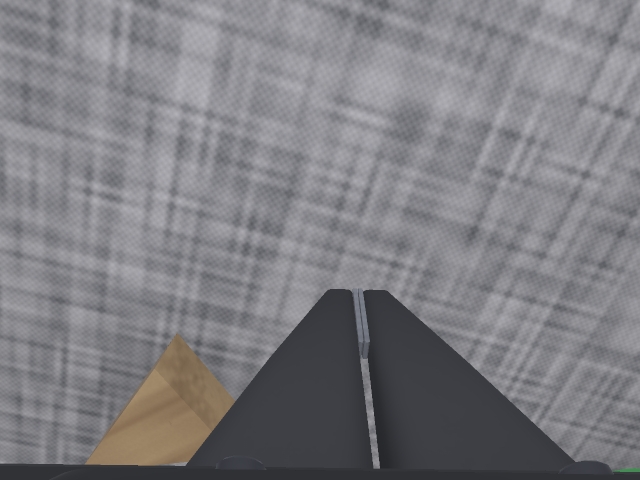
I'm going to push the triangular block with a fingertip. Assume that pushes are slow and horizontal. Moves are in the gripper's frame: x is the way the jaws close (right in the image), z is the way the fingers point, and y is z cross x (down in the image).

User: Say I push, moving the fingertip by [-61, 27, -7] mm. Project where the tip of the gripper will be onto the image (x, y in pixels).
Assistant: [122, 385]

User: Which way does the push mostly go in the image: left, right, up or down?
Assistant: left

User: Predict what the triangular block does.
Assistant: It slides, and turns counterclockwise by about 60° (seen from above).

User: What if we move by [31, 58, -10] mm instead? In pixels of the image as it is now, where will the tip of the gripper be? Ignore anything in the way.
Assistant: [444, 457]

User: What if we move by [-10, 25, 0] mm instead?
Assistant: [313, 361]

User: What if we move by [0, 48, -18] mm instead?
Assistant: [348, 471]
